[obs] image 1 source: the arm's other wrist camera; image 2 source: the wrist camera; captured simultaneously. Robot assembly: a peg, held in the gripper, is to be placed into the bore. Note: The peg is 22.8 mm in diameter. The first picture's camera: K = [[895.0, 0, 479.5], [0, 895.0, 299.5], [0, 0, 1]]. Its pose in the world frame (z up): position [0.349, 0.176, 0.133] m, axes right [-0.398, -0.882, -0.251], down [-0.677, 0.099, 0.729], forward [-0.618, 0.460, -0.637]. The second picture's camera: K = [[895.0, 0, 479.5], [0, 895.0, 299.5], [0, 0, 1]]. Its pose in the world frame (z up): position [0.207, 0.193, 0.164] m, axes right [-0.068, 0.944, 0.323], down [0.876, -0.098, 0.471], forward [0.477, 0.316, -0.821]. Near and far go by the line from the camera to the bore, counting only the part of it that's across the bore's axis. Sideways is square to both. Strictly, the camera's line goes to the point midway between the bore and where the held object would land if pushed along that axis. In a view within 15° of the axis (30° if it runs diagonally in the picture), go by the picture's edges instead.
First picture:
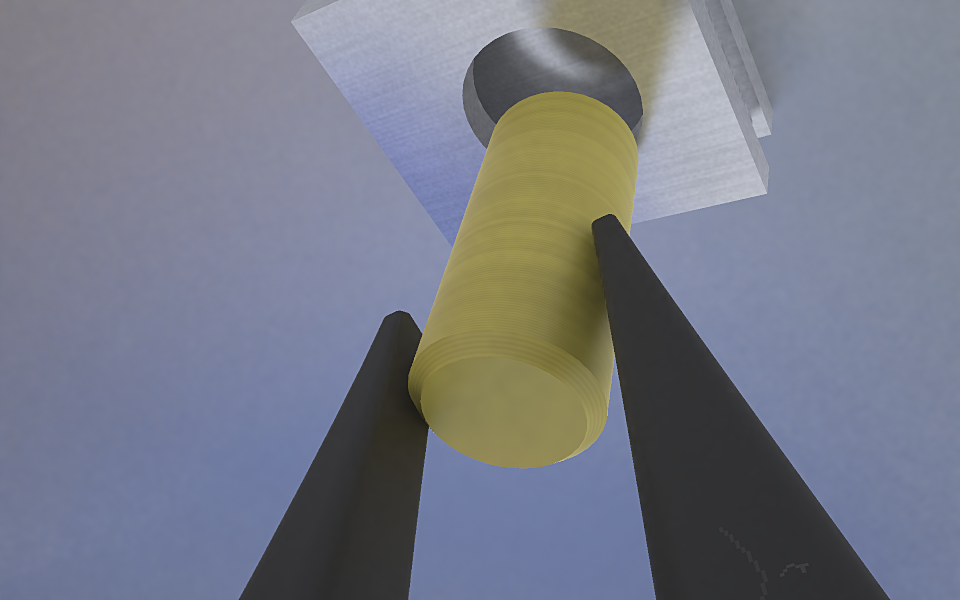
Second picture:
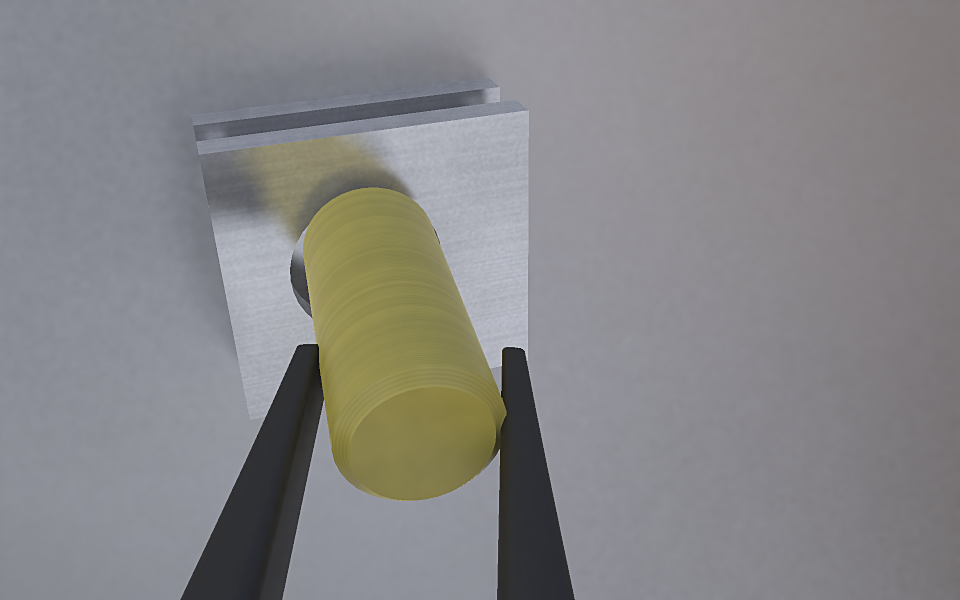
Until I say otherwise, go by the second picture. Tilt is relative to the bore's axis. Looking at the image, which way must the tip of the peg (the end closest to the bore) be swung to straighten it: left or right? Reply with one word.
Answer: left

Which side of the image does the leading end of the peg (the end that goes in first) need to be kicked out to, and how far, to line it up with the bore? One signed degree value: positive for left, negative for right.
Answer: 6°

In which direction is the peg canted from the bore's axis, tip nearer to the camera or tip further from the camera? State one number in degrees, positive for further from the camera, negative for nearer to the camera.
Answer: -1

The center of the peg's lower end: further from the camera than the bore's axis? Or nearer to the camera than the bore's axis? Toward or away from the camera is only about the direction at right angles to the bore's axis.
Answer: nearer

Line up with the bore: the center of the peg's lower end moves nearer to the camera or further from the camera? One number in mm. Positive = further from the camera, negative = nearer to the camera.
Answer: 5.9
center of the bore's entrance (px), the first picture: (550, 109)
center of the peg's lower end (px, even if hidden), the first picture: (564, 151)
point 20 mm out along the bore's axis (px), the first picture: (521, 195)
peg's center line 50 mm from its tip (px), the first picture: (508, 393)
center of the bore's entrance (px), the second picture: (367, 267)
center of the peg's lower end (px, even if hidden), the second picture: (368, 241)
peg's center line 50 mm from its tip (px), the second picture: (419, 428)
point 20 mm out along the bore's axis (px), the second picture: (395, 321)
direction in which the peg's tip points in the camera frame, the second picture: [-0.23, -0.54, 0.81]
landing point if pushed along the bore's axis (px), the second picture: (365, 236)
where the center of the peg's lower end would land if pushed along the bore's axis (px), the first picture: (567, 141)

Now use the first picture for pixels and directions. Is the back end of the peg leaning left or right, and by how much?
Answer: Right, 2°
